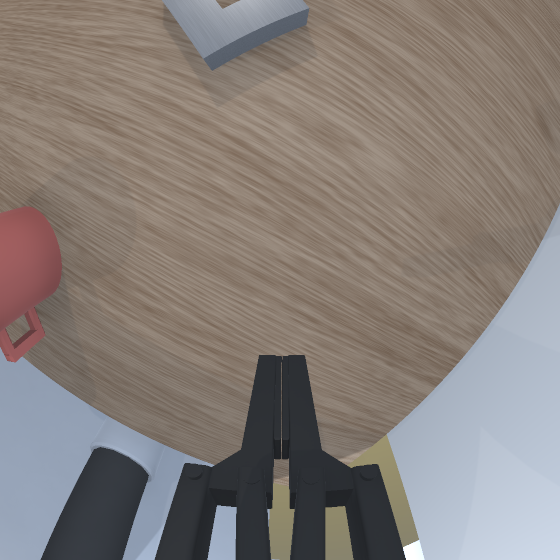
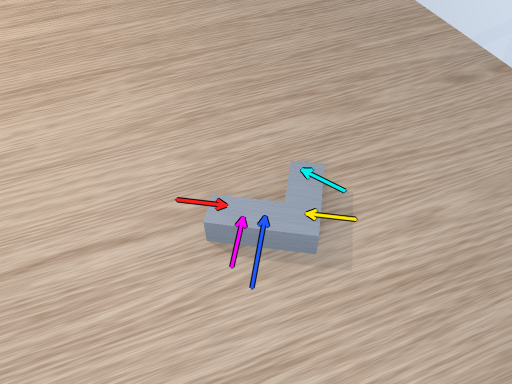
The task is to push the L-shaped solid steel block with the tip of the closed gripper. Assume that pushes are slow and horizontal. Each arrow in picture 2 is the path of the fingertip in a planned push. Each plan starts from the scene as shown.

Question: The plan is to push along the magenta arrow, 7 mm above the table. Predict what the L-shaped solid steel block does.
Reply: It slides, and turns clockwise by about 30° (seen from above).

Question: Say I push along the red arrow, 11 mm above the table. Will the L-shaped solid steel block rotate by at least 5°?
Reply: No.
